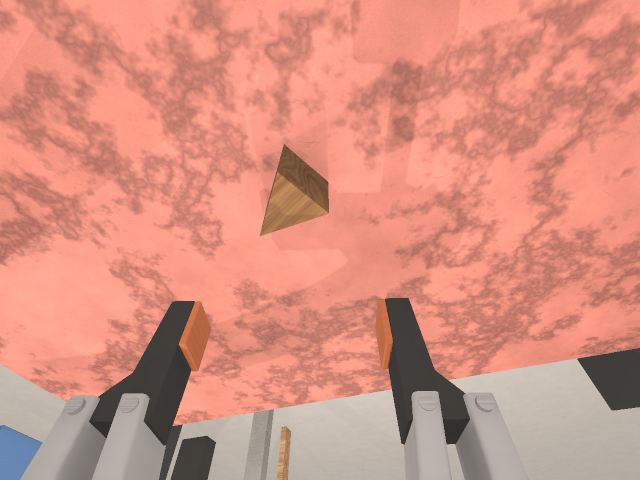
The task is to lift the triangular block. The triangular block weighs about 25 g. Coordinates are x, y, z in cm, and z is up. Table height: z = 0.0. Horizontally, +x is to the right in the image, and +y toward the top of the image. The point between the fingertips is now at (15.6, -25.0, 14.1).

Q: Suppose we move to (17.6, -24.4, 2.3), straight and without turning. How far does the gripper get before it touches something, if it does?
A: About 10.0 cm

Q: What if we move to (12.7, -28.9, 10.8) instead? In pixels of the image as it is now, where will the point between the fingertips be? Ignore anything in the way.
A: (246, 311)

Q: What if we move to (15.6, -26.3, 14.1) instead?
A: (293, 334)

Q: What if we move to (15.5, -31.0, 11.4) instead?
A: (299, 344)

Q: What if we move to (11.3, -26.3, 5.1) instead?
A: (232, 210)

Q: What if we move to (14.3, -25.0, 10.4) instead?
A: (270, 250)

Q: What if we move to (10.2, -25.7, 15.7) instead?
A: (136, 363)

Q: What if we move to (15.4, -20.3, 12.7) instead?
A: (281, 184)

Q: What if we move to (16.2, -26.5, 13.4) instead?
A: (310, 324)
